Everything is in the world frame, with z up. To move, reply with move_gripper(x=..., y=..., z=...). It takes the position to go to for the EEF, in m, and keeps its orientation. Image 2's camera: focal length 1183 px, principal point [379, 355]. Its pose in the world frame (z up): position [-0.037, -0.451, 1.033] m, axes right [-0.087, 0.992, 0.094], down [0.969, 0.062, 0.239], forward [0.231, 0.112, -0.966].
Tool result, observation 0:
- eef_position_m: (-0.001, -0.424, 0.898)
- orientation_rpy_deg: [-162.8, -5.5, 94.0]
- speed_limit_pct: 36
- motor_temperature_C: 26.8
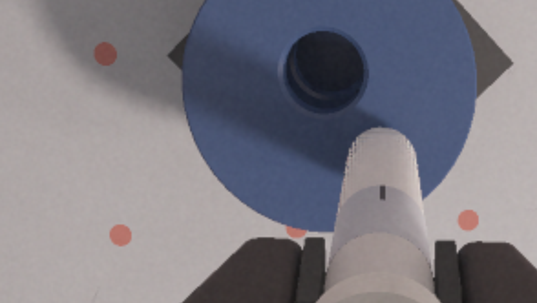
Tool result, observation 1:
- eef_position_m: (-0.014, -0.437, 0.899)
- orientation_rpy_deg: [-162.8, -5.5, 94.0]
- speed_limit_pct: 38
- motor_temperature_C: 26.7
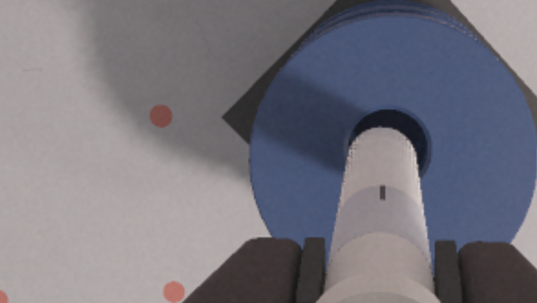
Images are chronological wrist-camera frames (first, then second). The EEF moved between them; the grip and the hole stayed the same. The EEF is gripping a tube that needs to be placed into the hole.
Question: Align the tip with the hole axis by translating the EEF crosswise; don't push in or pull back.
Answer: move_gripper(x=-0.015, y=-0.436, z=0.899)
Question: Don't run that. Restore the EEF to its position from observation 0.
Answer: move_gripper(x=-0.001, y=-0.424, z=0.898)
